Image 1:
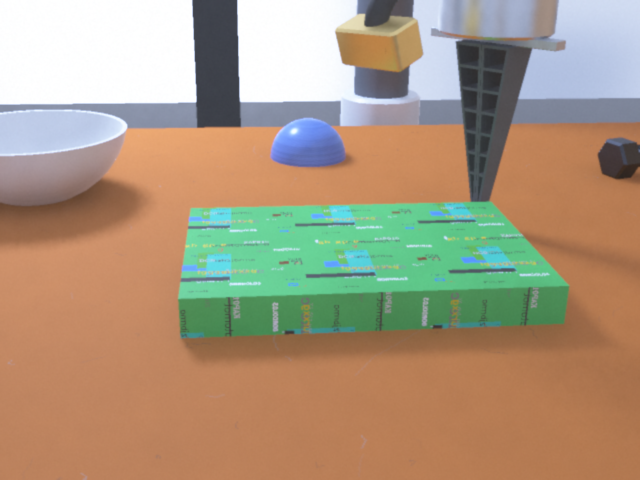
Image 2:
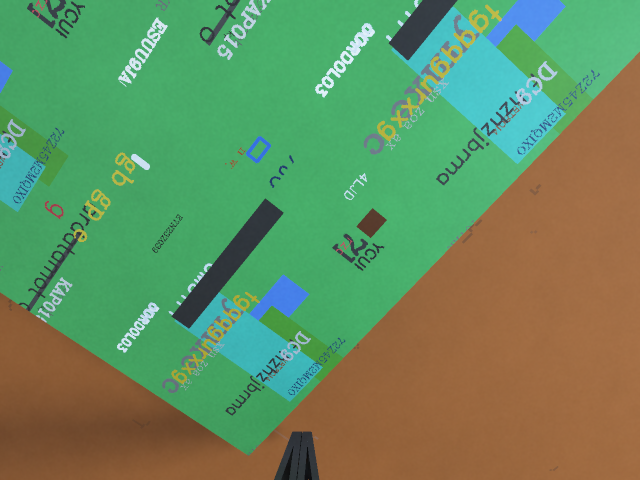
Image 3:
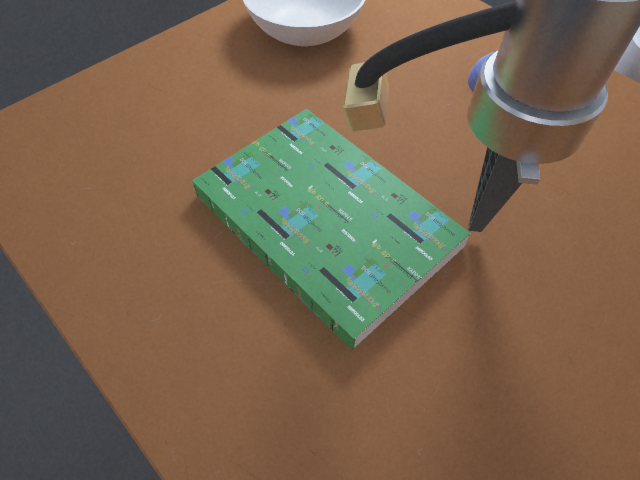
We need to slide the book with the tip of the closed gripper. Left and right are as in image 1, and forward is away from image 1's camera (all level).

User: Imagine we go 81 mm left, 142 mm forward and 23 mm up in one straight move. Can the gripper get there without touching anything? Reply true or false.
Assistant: true
